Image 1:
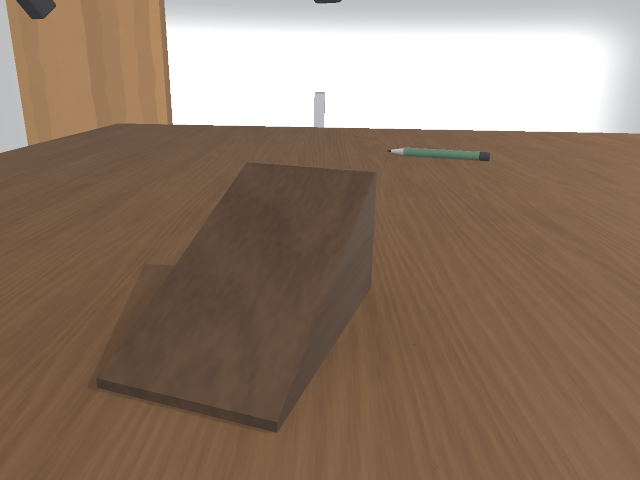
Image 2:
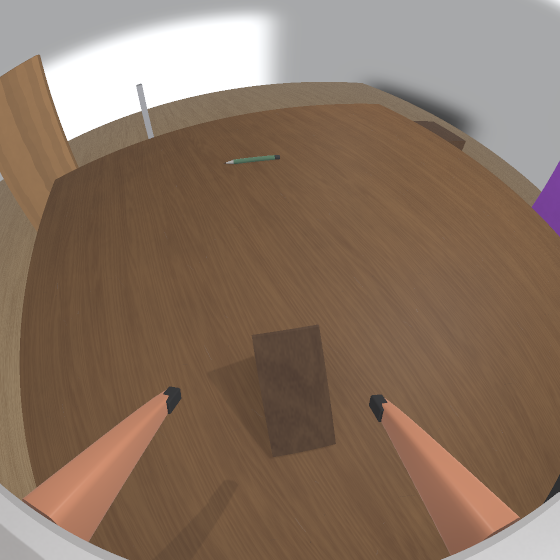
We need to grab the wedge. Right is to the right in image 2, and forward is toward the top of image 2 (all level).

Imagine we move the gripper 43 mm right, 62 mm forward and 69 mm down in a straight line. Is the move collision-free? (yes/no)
no
